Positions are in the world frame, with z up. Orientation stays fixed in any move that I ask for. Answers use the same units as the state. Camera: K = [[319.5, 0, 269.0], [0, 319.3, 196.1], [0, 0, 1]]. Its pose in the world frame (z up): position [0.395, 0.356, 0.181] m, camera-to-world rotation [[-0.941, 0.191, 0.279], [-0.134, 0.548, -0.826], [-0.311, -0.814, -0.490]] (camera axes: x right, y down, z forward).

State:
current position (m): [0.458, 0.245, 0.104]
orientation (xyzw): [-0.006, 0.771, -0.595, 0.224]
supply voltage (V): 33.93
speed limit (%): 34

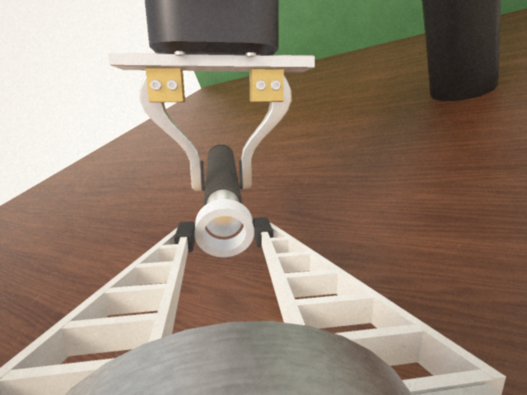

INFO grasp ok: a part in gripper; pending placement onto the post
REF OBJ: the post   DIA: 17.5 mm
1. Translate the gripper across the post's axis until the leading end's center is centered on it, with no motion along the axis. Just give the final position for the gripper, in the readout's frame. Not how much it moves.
[0.459, 0.245, 0.102]

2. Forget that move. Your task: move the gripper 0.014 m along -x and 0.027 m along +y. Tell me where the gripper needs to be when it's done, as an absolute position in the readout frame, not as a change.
[0.444, 0.272, 0.104]
